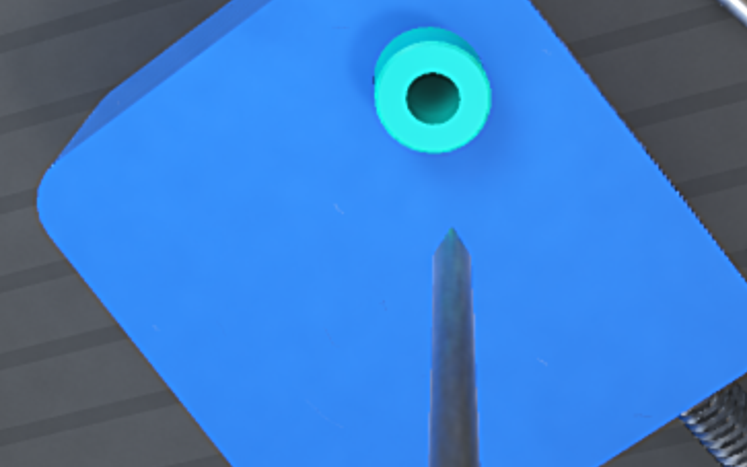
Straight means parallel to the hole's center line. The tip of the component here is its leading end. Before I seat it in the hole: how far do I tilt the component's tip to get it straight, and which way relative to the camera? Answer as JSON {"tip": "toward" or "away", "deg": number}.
{"tip": "away", "deg": 3}
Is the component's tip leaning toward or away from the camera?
It's leaning toward the camera.
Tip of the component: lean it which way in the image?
Left
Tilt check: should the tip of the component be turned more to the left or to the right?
left
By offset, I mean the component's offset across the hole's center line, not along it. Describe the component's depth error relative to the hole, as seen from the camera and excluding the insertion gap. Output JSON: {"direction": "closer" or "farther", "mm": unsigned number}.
{"direction": "farther", "mm": 4.8}
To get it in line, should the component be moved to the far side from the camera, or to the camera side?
To the camera side, 4.8 mm.
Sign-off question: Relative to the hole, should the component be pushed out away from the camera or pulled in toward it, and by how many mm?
In toward the camera, 4.8 mm
